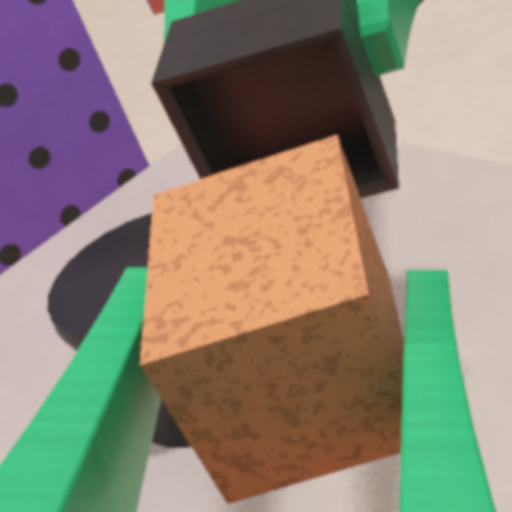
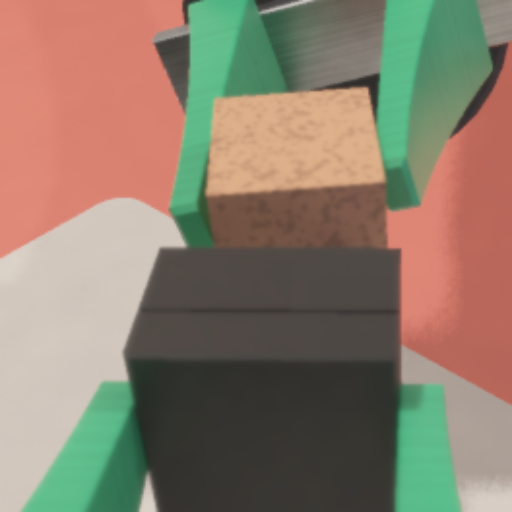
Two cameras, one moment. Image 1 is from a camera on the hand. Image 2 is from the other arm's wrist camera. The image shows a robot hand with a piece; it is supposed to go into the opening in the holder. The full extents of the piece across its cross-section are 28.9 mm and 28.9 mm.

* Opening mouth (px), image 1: [280, 138]
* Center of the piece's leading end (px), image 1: [277, 237]
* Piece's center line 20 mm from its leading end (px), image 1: [284, 321]
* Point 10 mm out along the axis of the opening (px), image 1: [276, 170]
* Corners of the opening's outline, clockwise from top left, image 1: [168, 91], [332, 43], [384, 182], [233, 221]
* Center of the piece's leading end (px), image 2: [303, 263]
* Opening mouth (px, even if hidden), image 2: [288, 341]
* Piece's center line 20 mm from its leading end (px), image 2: [300, 203]
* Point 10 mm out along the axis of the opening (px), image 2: [294, 302]
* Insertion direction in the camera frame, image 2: [-0.03, 0.61, -0.79]
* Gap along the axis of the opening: 24.8 mm
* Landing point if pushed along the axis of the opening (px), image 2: [288, 355]
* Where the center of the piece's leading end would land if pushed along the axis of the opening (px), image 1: [286, 150]
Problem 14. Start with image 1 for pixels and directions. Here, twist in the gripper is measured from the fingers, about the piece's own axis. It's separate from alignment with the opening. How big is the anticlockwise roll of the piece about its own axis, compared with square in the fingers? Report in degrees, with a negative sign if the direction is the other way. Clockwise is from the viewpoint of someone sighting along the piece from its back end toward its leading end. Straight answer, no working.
15
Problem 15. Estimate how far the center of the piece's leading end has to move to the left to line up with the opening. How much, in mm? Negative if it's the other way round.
1.3
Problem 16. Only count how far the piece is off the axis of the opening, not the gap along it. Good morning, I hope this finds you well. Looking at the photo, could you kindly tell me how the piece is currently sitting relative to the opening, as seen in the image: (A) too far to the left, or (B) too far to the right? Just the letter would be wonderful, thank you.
B
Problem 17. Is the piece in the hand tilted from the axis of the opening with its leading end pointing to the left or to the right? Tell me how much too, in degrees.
Left, 7°
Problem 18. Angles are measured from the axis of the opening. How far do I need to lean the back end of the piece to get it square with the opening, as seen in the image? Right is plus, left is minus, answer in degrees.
-7°
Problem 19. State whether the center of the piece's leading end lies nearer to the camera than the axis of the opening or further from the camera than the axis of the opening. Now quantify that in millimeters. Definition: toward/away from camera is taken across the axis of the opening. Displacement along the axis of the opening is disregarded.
Further, 2.4 mm
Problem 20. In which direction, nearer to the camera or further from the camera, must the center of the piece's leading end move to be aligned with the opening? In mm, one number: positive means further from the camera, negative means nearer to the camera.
-2.4
